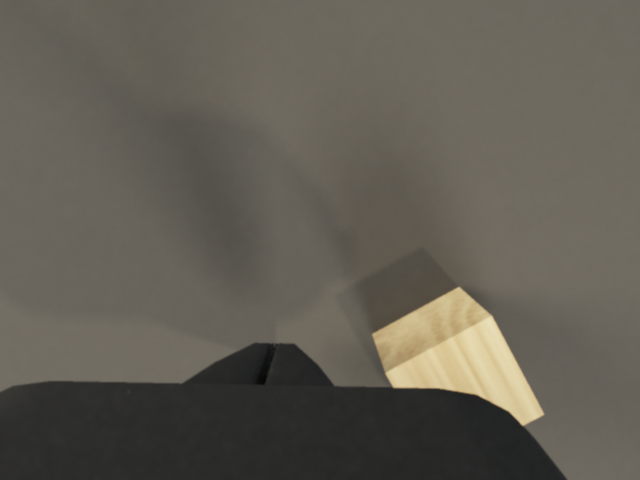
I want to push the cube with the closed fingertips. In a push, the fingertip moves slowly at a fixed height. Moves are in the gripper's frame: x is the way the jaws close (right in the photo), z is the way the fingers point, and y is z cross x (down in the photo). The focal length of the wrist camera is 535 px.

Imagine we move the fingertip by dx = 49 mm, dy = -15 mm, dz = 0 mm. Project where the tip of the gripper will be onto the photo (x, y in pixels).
[445, 320]

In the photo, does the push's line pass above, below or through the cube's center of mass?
Above it

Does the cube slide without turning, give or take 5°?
No

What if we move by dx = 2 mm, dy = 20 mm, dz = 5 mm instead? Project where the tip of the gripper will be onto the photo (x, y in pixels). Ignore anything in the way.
[282, 422]

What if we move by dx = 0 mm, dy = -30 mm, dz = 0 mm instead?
[275, 266]

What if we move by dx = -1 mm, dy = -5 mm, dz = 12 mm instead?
[273, 334]

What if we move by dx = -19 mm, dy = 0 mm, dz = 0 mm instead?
[208, 364]
